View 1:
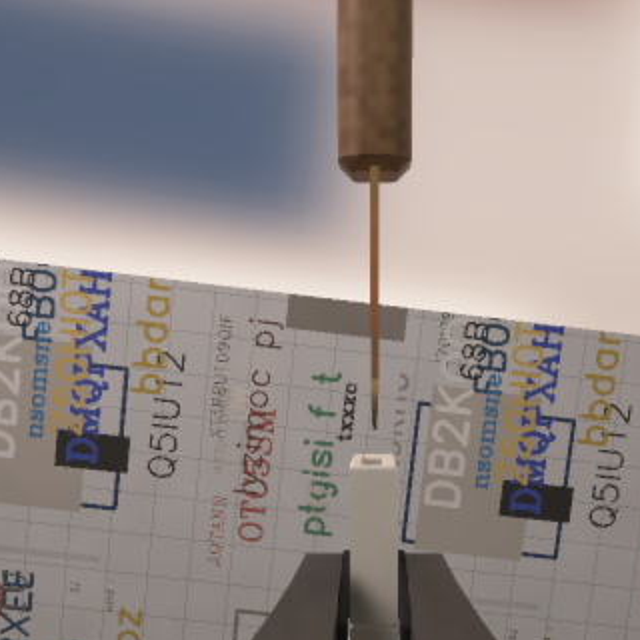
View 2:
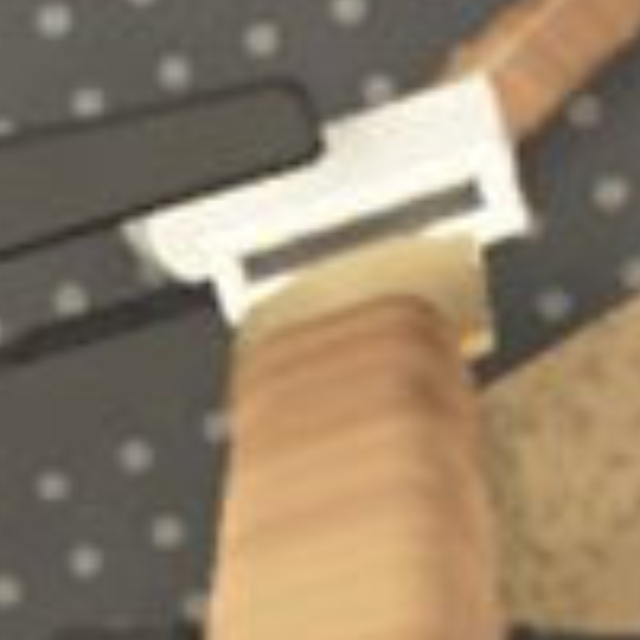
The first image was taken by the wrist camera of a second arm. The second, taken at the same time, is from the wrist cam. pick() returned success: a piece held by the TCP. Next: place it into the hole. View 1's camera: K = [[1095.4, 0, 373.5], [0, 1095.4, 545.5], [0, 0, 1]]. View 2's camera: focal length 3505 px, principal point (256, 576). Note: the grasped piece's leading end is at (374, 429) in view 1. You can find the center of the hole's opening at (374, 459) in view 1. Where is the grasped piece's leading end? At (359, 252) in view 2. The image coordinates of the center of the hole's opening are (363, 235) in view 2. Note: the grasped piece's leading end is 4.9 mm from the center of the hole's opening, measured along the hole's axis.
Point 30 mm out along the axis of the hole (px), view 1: (374, 266)
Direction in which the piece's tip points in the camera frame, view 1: [0.00, 0.99, 0.16]
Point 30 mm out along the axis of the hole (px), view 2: (363, 330)
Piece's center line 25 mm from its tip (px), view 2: (358, 333)
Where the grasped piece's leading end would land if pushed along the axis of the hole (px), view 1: (374, 459)
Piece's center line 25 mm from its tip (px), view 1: (374, 267)
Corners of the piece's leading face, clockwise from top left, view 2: (324, 260), (392, 237), (395, 245), (326, 267)
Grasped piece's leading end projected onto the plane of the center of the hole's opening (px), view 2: (359, 238)
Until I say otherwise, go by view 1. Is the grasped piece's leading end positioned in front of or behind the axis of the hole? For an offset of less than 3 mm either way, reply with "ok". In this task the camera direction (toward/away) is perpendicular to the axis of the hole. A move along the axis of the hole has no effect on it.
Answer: ok
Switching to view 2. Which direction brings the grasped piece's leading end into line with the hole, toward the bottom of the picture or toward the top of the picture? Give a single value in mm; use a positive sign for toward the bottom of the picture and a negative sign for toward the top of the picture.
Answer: 0
